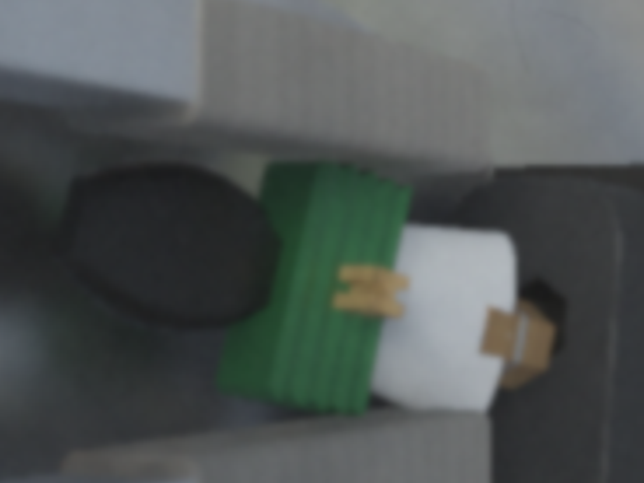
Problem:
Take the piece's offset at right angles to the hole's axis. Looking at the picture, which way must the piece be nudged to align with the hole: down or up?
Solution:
Up

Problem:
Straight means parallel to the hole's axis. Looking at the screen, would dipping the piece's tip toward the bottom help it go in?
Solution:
No

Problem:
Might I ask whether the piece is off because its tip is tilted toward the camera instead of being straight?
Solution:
Yes

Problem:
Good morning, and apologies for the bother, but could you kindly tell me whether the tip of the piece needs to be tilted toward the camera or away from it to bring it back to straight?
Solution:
Away
